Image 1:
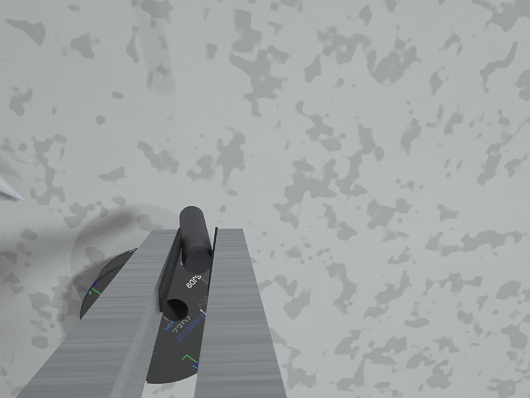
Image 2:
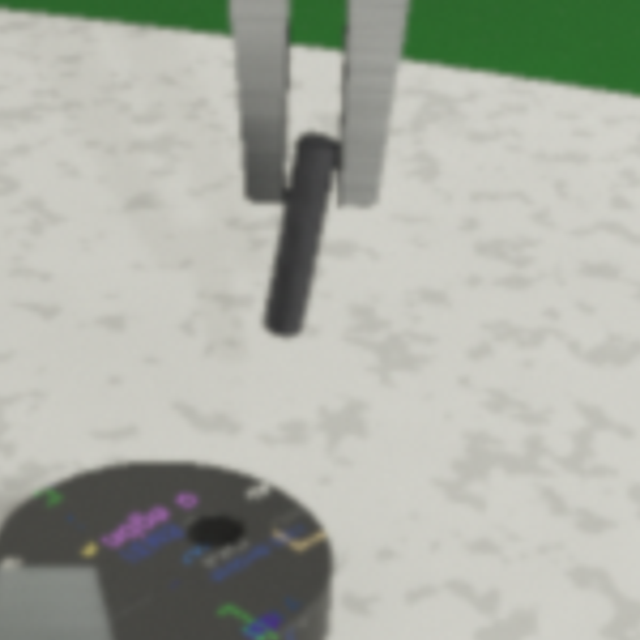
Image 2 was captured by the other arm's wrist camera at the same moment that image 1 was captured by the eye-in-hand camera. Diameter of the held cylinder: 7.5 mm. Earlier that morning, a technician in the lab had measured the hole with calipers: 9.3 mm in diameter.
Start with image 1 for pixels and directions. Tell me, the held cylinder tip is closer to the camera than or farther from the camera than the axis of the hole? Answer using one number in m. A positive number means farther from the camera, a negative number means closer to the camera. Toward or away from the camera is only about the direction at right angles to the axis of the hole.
-0.042

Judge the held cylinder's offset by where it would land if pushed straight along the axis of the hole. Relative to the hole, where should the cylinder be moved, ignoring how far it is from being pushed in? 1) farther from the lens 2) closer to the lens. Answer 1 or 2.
1

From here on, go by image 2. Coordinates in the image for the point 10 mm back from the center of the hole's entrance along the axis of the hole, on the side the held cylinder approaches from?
(215, 476)

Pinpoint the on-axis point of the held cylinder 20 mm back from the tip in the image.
(302, 224)

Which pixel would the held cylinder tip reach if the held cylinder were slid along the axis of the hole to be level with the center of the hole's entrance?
(279, 396)

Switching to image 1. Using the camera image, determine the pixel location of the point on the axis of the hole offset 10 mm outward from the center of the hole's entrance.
(170, 326)

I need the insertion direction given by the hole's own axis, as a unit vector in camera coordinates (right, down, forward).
[-0.07, -0.33, 0.94]

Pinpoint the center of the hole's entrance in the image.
(174, 310)

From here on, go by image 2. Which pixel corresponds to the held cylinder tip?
(281, 330)

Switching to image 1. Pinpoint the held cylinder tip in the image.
(191, 216)

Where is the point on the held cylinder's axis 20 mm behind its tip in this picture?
(195, 239)

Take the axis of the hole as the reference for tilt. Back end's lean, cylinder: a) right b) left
a

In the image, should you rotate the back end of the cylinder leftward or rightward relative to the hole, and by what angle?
Leftward, 7°

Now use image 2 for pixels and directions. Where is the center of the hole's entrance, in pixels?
(214, 530)

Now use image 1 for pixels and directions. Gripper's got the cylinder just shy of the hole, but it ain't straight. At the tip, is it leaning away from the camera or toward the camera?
Away

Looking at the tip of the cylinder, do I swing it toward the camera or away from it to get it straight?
Toward

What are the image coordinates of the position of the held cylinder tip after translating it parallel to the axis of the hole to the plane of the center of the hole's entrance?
(195, 202)

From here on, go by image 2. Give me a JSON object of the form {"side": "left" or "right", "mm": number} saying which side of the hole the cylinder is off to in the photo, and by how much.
{"side": "right", "mm": 10}

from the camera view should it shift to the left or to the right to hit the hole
to the left

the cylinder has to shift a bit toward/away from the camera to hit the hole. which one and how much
toward, 41 mm

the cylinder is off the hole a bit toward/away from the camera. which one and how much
away, 41 mm
